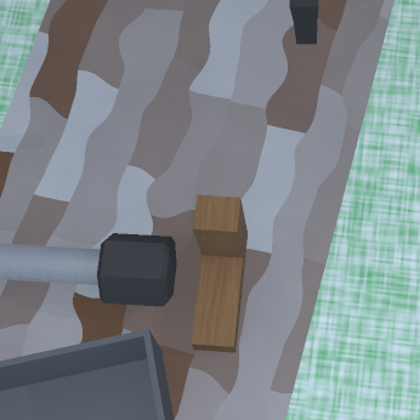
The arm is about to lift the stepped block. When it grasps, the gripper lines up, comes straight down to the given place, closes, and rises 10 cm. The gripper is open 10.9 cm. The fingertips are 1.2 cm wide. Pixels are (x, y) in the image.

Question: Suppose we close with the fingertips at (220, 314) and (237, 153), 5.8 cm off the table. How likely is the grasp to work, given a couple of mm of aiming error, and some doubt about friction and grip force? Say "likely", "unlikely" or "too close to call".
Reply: likely
